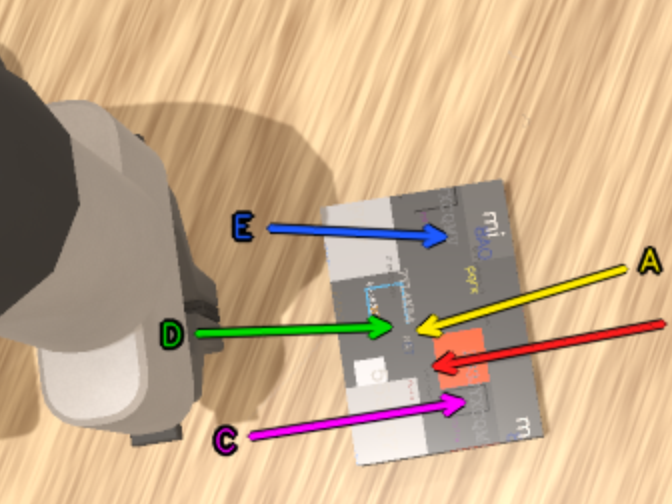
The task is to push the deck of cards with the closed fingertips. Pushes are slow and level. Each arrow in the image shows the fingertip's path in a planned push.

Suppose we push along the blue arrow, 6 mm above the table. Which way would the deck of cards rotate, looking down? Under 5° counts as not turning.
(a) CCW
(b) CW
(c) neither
b

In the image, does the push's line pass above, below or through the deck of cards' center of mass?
Above it

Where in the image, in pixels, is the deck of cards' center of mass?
(432, 323)

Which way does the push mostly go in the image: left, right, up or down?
right

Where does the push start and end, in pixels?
From (271, 228) to (442, 236)
